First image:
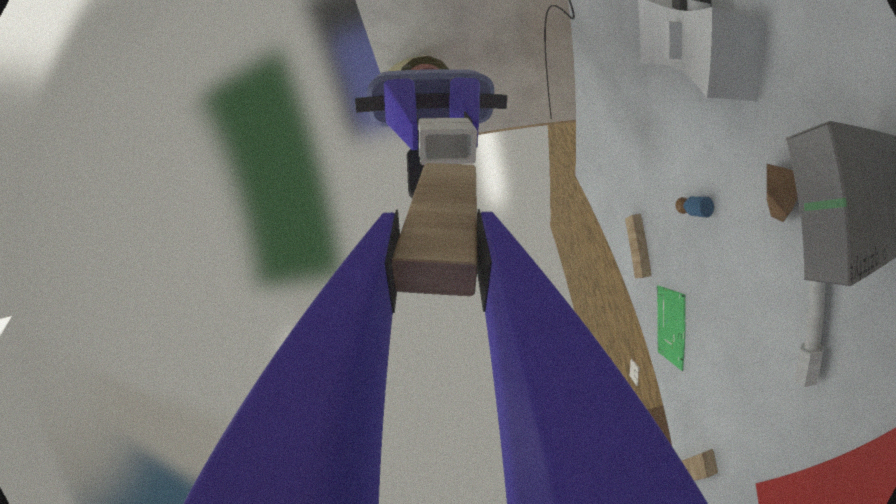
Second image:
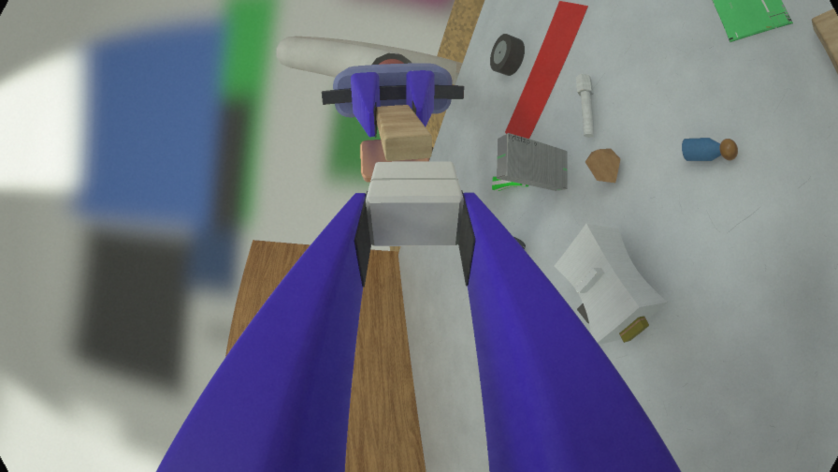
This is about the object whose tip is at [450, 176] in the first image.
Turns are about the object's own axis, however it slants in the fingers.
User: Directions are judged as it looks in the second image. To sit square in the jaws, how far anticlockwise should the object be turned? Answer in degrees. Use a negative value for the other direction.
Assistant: 0
